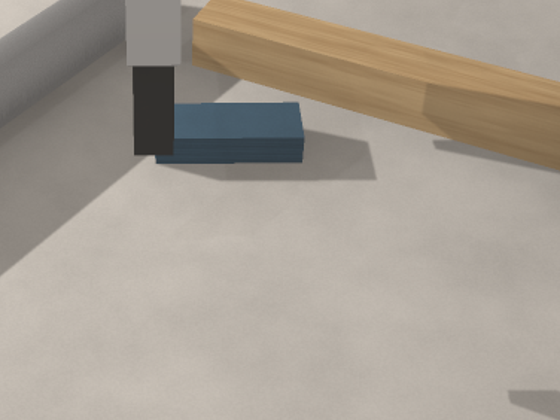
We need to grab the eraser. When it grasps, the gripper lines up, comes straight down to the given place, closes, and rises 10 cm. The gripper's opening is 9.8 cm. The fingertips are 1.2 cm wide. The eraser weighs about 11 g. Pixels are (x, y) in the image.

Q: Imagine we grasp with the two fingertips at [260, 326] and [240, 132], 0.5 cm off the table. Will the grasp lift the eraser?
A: No
